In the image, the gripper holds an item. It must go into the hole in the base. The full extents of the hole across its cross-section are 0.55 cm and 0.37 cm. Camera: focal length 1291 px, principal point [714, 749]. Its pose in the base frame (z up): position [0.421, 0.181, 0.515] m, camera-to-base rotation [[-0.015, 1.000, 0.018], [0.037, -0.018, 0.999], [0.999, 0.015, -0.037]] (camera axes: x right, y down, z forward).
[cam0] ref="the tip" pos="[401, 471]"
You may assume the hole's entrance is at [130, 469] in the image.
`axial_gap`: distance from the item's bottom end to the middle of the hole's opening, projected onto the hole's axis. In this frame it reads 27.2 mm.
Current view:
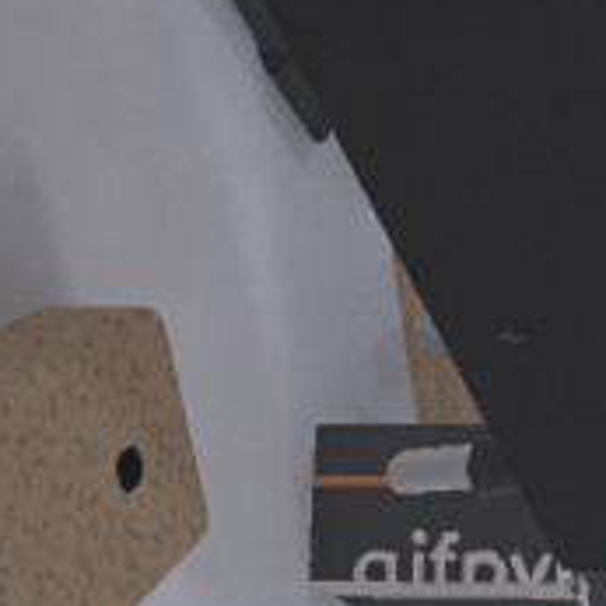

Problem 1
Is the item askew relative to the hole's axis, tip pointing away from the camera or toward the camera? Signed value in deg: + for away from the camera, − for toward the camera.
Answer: 20
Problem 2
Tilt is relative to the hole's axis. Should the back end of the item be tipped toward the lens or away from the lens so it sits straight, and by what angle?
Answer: Away from the lens, 20°
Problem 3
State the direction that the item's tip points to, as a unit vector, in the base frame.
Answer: [0.00, 0.35, -0.94]
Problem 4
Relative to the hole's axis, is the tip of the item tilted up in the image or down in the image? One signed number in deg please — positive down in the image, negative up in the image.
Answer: 4
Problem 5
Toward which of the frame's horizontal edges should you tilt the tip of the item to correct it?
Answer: Toward the top edge
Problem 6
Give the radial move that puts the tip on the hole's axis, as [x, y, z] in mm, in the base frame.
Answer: [0.0, 0.0, 0.0]
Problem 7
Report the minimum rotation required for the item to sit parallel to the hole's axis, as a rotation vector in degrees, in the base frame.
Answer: [-21, 0, 0]
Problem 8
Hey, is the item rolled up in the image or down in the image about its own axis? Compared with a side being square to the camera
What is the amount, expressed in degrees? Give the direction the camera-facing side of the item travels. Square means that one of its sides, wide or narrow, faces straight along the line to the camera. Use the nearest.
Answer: Hard to tell from this view: somewhere between 4° up and 27° down. A closer look or another angle would help.
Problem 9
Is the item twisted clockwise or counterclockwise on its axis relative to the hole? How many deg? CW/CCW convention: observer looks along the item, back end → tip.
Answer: Hard to tell from this view: probably between 11° clockwise and 20° counterclockwise. I'd look again from closer, or from another side.
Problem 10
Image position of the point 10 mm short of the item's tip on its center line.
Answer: [488, 465]
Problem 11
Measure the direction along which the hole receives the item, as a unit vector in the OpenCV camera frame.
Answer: [-1.00, -0.02, 0.04]
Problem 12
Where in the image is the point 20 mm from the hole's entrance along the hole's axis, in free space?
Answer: [329, 470]
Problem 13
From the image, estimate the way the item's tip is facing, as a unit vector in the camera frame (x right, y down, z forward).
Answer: [-0.92, -0.02, 0.39]
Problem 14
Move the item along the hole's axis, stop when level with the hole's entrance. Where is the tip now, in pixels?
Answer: [130, 469]
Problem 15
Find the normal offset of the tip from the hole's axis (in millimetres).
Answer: 0.0 mm
